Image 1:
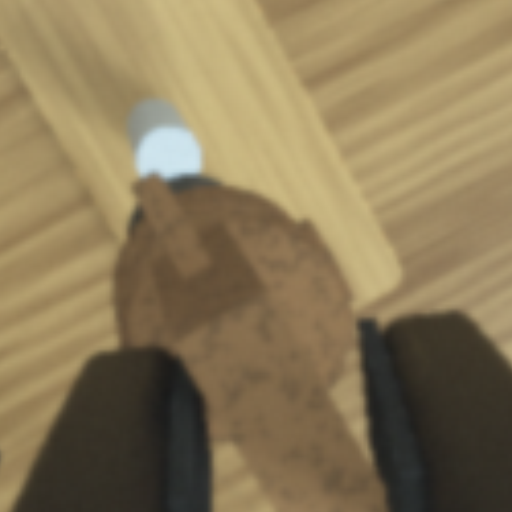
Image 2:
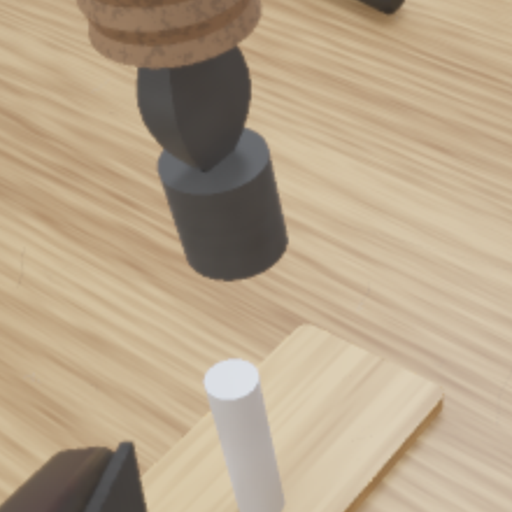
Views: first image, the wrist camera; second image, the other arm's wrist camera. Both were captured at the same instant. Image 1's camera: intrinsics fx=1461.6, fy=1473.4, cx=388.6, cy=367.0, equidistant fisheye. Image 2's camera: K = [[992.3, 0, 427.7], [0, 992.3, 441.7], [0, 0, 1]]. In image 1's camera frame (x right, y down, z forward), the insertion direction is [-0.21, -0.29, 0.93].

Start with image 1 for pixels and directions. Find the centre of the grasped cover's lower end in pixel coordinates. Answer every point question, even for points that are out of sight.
[188, 235]

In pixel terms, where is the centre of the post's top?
[169, 159]

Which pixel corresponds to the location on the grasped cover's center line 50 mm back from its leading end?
[241, 339]

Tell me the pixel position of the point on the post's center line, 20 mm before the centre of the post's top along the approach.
[182, 187]

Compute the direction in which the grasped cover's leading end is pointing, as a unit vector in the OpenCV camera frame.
[-0.21, -0.24, 0.95]

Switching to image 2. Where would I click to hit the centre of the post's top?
[231, 379]

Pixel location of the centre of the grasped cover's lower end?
[237, 246]

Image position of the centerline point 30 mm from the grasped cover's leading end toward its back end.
[177, 26]

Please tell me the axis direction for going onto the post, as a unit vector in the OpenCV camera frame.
[0.01, 0.63, 0.78]

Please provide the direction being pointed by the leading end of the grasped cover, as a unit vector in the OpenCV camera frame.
[0.05, 0.61, 0.79]

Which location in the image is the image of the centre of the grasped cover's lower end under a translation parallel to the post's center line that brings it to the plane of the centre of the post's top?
[261, 365]

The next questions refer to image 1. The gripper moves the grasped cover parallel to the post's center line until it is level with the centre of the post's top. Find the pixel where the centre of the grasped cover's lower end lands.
[173, 198]

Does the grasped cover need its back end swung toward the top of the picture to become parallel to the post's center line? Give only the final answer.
No

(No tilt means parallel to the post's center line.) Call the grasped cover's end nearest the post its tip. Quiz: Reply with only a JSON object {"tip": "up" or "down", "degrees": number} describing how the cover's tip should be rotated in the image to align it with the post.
{"tip": "up", "degrees": 3}

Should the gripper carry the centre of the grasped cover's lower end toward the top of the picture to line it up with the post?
Yes

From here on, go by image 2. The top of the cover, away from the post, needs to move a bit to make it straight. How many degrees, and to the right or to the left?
3° to the right
